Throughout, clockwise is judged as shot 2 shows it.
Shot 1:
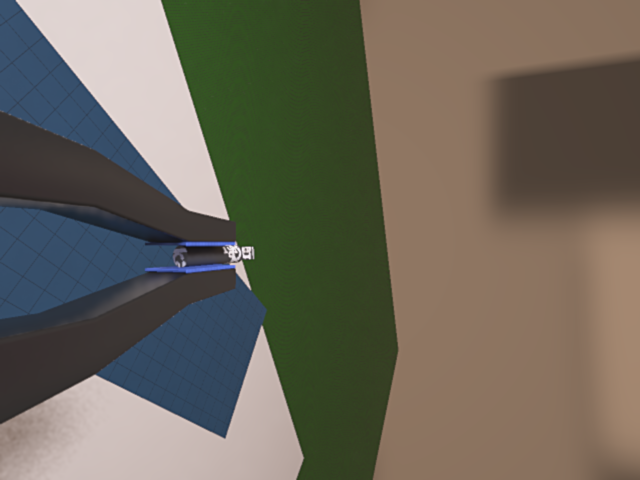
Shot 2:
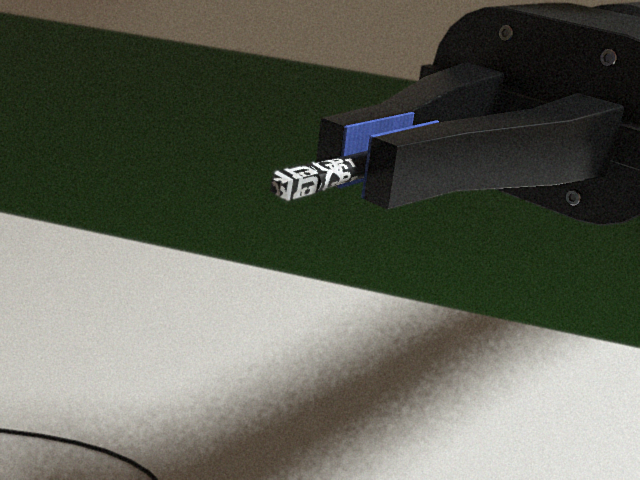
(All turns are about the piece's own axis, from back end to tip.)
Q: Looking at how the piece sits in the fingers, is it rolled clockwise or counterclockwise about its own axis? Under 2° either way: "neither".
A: clockwise
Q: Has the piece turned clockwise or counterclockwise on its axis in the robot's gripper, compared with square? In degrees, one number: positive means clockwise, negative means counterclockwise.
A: 5
